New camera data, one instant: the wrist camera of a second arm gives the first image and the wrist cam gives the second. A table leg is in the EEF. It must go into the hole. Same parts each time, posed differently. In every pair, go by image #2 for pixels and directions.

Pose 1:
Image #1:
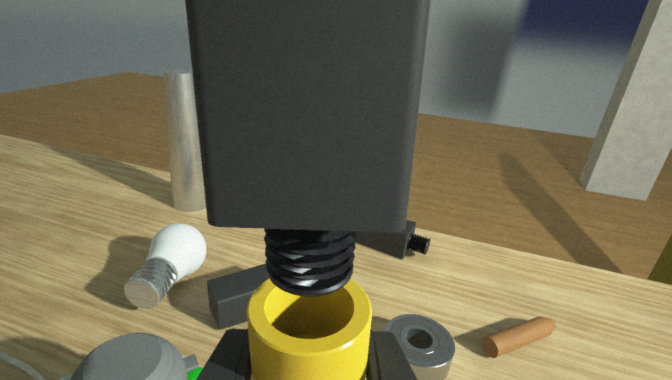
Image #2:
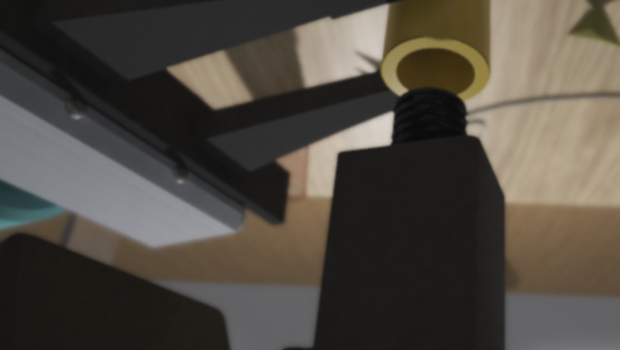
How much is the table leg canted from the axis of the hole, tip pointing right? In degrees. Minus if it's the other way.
0

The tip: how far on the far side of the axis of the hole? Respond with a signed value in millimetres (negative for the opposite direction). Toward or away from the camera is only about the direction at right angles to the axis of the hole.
0
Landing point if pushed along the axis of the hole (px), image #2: [432, 75]

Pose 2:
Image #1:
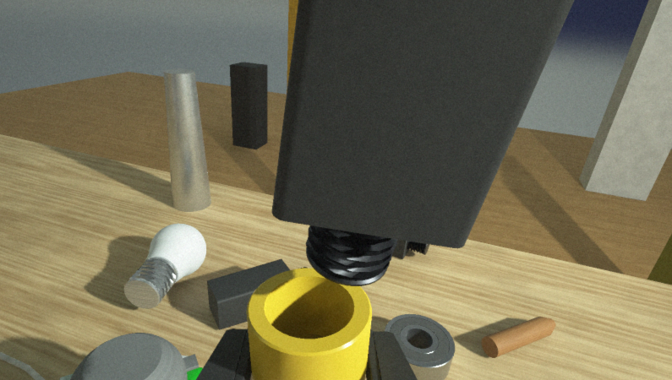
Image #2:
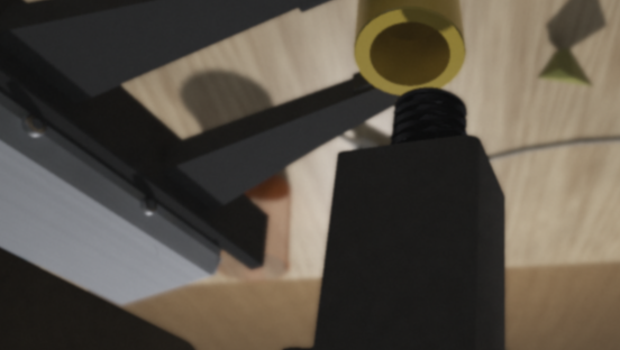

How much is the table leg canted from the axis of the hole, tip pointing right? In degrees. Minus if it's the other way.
5

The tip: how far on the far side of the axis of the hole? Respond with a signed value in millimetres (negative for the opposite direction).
6
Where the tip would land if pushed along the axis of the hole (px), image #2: [429, 76]
